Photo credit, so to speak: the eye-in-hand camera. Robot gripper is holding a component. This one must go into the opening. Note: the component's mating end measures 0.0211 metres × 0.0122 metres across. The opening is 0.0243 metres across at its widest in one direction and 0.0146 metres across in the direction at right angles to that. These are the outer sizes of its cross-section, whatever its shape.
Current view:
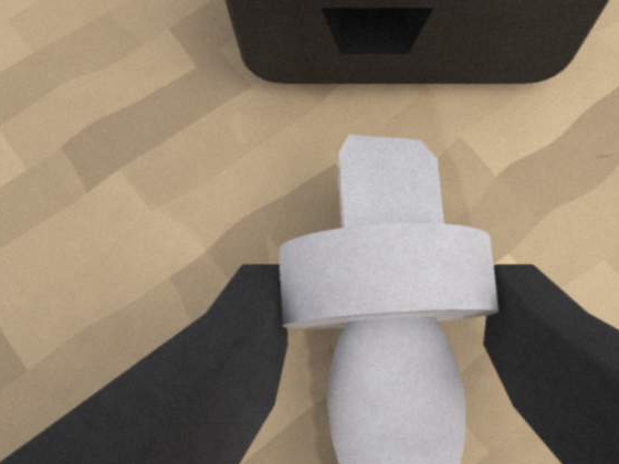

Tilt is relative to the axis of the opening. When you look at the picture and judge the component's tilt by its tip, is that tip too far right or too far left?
The tip is too far left.
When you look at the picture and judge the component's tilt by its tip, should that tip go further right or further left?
The tip should go further right.
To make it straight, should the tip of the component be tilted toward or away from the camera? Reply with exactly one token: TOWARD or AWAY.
AWAY
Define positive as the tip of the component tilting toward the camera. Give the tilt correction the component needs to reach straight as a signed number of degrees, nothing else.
-7.2
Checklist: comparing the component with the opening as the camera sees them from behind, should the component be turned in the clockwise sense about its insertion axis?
No
